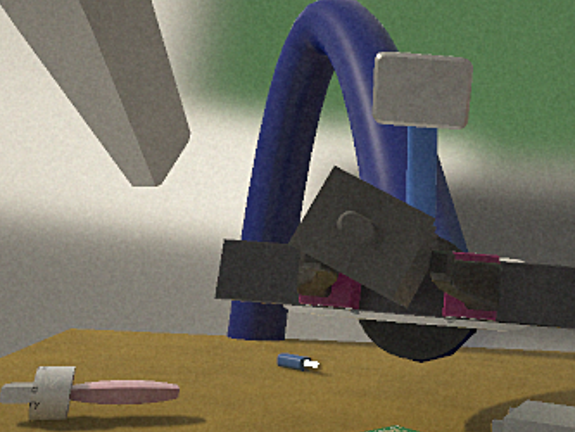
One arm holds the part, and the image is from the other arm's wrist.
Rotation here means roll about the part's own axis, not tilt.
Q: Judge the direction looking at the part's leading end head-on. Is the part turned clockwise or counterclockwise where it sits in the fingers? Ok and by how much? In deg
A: clockwise, 24 deg
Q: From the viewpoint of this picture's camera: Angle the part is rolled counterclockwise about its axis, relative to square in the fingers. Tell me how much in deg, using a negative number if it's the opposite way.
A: -24
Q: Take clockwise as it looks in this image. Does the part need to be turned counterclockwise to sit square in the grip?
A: yes
